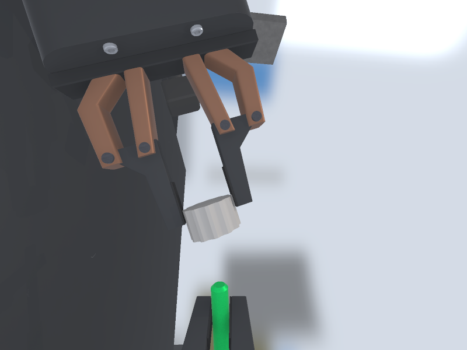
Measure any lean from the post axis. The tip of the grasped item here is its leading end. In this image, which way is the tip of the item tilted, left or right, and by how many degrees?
Right, 15 degrees
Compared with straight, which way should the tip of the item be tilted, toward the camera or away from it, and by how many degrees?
Away from the camera, 4°
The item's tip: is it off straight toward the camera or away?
Toward, by 4°.
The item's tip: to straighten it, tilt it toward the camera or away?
Away, by 4°.
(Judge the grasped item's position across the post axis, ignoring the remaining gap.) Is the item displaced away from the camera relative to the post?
Yes
